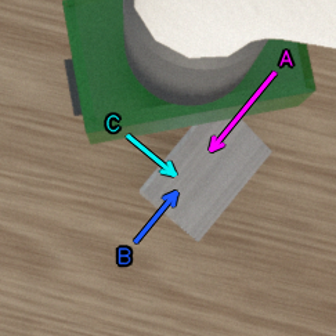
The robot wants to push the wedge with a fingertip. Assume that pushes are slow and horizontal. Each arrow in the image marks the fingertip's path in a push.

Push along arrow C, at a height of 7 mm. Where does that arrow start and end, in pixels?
From (128, 136) to (174, 174)

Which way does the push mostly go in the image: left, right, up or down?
right

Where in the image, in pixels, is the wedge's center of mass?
(198, 164)

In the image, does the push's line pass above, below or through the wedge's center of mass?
Below it

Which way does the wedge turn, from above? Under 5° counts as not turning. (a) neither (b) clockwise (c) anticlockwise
c
